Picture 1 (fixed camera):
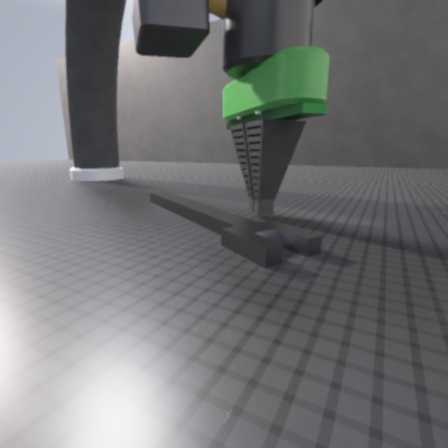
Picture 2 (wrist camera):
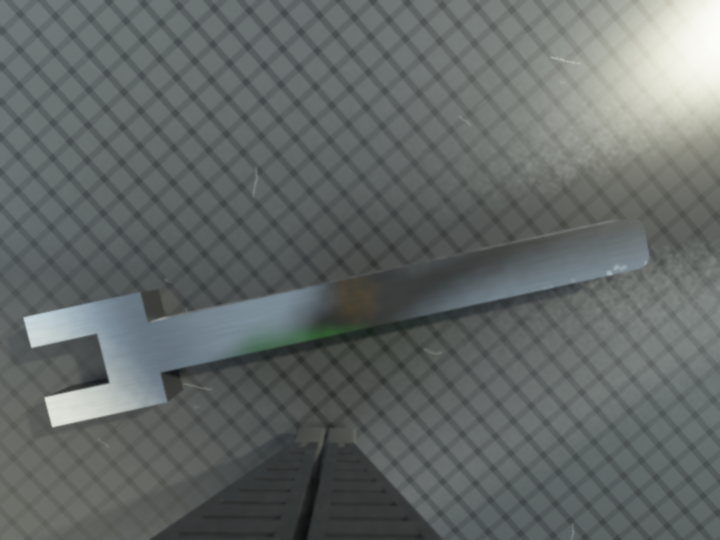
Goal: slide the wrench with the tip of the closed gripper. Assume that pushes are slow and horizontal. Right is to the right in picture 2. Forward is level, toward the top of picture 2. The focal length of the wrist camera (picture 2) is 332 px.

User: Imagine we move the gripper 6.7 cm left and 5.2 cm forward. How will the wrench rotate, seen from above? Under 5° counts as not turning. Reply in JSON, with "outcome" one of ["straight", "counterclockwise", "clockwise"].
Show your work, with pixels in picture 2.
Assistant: The push goes from (326, 445) to (125, 295).
In picture 2, it goes mostly left.
The center of mass is at (314, 310).
The push's line passes below the center of mass.
Pushing left, below the center of mass, turns it clockwise.
Answer: {"outcome": "clockwise"}

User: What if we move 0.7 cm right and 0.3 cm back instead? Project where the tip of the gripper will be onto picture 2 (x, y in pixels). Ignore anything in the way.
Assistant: (348, 454)
